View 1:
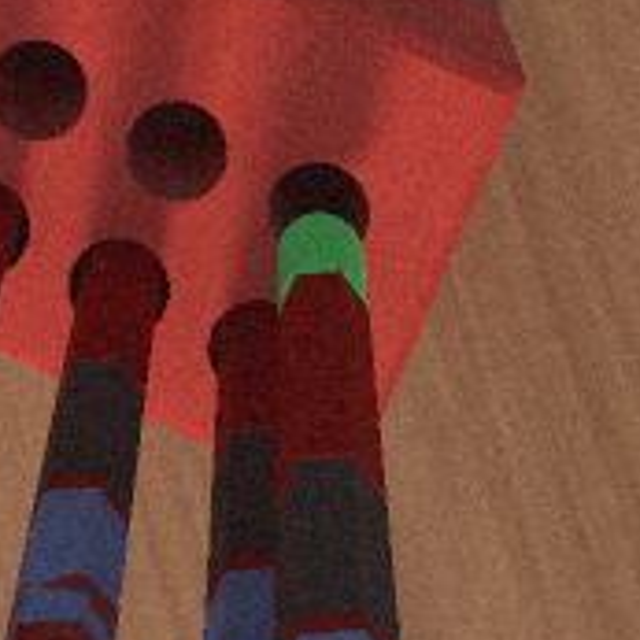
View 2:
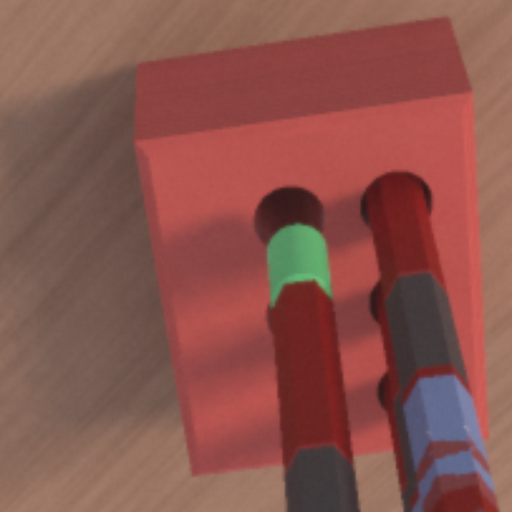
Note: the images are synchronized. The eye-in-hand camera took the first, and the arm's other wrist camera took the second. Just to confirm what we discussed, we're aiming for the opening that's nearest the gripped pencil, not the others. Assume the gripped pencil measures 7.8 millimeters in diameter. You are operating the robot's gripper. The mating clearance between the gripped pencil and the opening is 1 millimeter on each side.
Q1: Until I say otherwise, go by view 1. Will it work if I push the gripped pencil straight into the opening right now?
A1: Yes. It's lined up and straight, so push it straight in.

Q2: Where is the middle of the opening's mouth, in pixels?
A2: [318, 213]

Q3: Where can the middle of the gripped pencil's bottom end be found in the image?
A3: [320, 251]

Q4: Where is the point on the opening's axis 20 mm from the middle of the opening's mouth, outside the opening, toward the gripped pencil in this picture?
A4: [322, 290]

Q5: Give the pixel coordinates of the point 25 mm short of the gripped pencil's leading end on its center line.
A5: [324, 357]

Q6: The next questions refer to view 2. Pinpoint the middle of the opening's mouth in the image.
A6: [289, 220]

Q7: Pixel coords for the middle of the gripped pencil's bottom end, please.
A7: [296, 248]

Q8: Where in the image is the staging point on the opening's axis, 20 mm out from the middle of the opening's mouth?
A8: [297, 291]

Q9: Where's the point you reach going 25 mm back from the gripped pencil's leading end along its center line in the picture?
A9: [306, 346]

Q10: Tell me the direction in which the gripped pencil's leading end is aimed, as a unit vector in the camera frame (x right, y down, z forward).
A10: [0.00, -0.65, 0.76]

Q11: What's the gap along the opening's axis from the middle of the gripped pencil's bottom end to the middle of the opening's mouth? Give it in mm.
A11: 9 mm

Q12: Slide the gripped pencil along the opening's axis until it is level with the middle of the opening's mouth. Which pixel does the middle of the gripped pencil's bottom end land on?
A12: [293, 218]

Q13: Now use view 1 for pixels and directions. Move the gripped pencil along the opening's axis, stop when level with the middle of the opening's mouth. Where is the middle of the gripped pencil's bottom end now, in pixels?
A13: [318, 219]
